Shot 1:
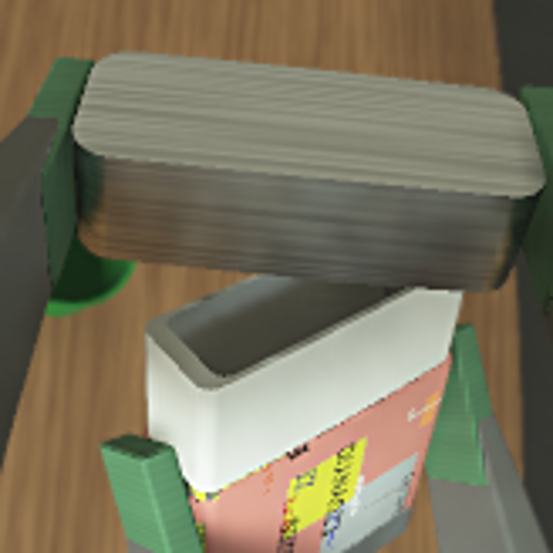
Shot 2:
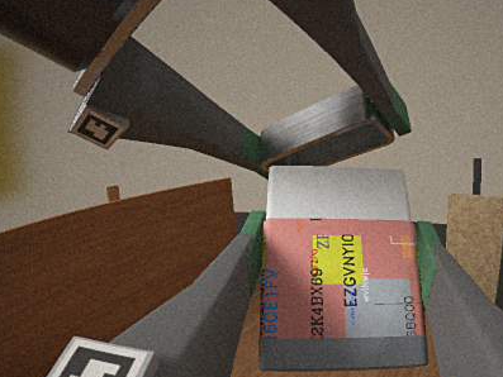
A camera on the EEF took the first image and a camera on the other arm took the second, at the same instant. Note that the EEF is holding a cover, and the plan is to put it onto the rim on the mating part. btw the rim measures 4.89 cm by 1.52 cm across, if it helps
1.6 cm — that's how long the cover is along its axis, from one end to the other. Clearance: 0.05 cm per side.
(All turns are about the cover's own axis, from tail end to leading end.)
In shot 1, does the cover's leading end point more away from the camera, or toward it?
Away
